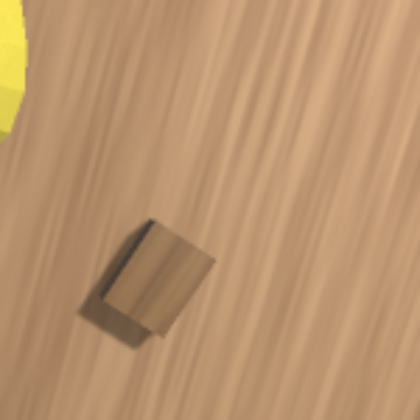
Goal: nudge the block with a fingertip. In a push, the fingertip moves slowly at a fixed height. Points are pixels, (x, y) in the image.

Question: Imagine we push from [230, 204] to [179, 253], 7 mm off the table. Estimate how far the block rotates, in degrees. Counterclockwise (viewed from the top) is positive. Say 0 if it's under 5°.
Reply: 0
